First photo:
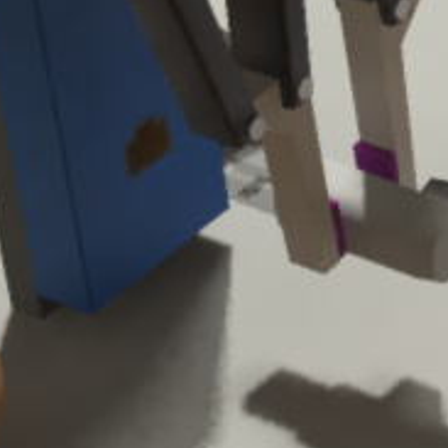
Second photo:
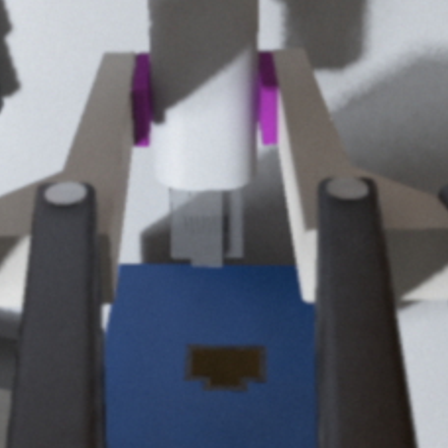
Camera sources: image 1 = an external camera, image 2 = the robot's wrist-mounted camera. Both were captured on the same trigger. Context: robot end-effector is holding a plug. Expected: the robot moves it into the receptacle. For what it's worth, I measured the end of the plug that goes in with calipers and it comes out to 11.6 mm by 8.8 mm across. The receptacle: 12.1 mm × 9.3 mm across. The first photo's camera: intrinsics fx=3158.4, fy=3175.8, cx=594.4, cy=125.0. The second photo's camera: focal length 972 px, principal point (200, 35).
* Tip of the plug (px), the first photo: (243, 171)
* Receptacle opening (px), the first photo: (147, 147)
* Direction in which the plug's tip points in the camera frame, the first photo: [-0.82, -0.27, 0.50]
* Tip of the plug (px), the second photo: (206, 247)
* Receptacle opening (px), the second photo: (225, 363)
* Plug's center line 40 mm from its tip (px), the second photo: (203, 25)
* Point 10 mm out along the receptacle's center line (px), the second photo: (224, 317)
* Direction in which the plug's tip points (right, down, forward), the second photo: [0.01, 0.92, 0.38]
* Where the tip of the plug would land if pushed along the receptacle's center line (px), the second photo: (208, 362)
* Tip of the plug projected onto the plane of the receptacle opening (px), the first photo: (156, 140)

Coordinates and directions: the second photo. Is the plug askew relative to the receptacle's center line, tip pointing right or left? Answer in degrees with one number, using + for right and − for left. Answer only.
0

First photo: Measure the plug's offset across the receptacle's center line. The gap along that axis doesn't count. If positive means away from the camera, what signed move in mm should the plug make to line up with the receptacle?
-2.2 mm

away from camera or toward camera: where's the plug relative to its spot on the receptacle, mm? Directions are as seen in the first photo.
away from camera, 2.2 mm
